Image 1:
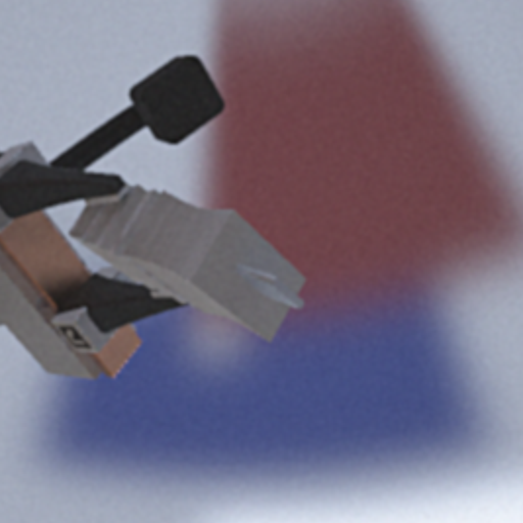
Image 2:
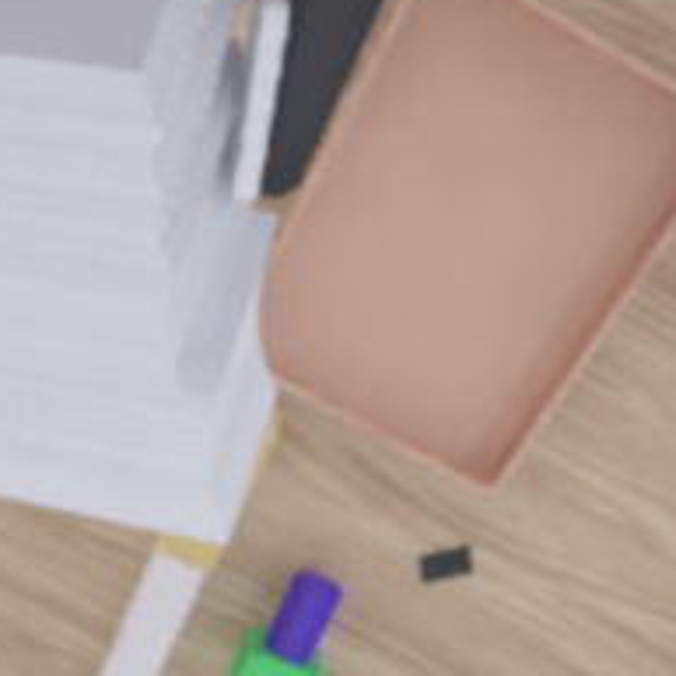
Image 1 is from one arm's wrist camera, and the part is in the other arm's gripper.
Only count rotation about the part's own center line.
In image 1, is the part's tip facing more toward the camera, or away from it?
Toward

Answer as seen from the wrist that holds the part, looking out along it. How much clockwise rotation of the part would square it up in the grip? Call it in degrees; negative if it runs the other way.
-19

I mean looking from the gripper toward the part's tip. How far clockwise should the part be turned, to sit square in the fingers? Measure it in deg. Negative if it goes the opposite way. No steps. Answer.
-19

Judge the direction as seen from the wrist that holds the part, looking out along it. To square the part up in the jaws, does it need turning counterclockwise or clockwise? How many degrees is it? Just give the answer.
Counterclockwise, 19 degrees
